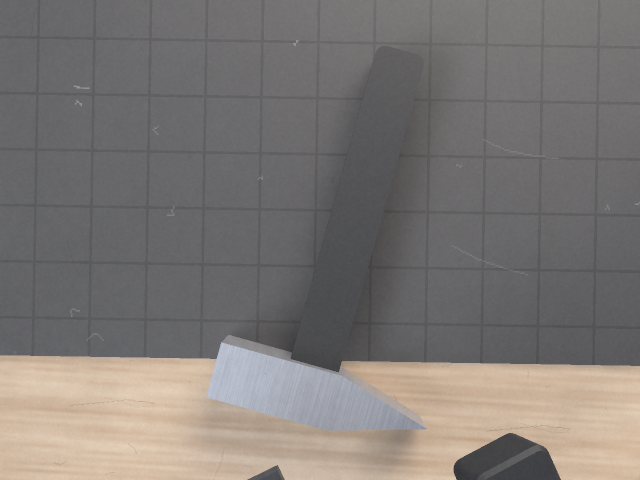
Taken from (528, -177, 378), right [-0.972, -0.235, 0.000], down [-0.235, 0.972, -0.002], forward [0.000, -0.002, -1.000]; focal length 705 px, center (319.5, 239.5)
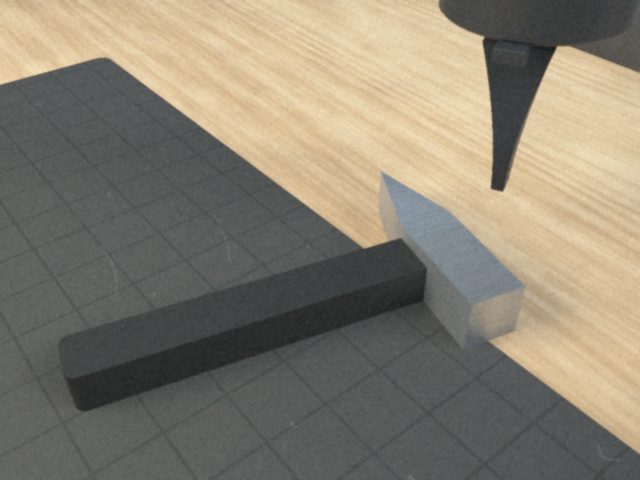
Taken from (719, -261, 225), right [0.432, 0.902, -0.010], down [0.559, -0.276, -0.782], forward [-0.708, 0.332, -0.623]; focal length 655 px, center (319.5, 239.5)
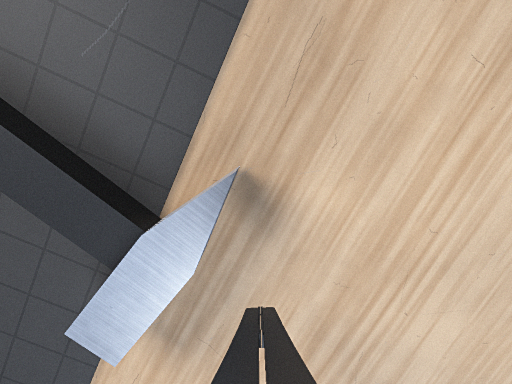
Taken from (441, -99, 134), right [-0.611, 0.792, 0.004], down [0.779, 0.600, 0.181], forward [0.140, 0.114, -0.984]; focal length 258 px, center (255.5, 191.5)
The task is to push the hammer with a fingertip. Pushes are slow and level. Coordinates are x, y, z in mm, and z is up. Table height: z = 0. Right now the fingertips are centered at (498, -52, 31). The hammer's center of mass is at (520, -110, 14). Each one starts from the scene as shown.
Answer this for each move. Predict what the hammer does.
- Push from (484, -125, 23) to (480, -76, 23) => It slides, and turns clockwise by about 30° (seen from above).
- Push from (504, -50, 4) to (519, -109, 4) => It slides along with almost no turn.
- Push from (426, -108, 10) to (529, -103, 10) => It slides, and turns clockwise by about 15° (seen from above).
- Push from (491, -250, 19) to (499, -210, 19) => It slides along with almost no turn.
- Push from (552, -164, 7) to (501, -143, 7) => It slides, and turns clockwise by about 35° (seen from above).
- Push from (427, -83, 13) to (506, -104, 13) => It slides, and turns counterclockwise by about 25° (seen from above).
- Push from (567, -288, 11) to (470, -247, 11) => It slides, and turns clockwise by about 25° (seen from above).
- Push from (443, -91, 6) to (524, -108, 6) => It slides, and turns counterclockwise by about 25° (seen from above).
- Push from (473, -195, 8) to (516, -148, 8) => It slides, and turns counterclockwise by about 20° (seen from above).
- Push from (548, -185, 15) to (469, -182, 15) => It slides, and turns clockwise by about 40° (seen from above).
